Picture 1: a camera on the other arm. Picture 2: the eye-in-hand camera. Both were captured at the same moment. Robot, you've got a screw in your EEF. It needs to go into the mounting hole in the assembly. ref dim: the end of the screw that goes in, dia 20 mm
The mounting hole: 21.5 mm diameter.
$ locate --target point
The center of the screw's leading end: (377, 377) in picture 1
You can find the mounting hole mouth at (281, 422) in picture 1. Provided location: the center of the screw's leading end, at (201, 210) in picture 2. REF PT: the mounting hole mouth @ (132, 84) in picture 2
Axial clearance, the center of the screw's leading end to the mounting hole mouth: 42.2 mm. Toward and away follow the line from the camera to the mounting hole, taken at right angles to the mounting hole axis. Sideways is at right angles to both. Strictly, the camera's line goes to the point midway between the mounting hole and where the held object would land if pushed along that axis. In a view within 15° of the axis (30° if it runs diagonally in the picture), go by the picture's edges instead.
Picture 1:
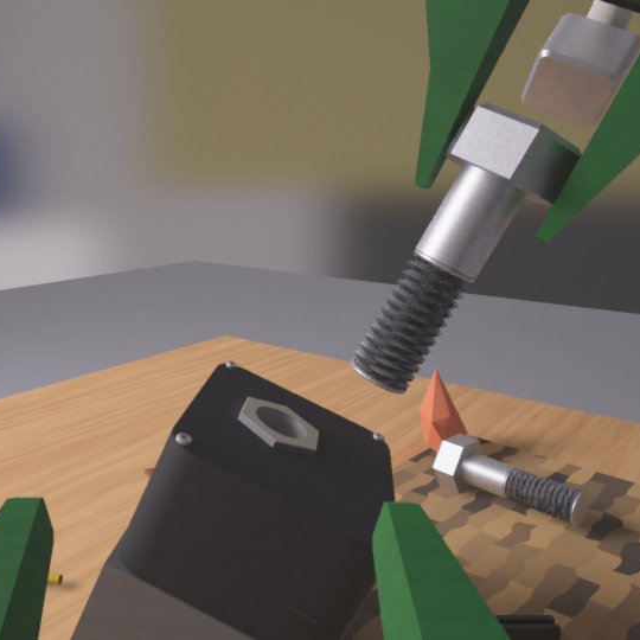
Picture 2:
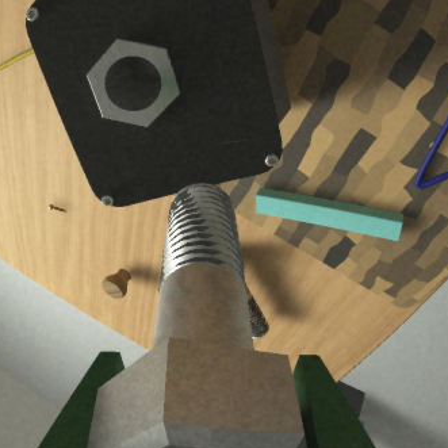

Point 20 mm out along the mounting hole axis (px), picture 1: (303, 378)
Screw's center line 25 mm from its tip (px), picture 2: (202, 258)
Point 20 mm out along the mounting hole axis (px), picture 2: (120, 97)
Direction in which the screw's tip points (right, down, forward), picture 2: [-0.04, -0.56, 0.83]
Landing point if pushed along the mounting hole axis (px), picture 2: (205, 156)
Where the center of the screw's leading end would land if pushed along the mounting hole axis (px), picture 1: (318, 486)
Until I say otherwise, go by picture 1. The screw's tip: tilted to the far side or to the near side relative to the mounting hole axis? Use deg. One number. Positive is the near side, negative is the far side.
2
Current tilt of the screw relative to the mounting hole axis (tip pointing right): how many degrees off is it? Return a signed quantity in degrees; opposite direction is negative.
-2
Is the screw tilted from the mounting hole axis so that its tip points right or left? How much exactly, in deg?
2° left
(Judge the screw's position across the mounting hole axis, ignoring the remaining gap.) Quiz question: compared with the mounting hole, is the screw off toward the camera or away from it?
Toward it
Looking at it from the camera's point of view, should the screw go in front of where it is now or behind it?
behind
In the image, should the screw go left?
Yes
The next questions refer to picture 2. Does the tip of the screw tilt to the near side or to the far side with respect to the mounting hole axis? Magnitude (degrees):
2° to the far side
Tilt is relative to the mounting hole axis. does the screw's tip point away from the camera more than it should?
yes
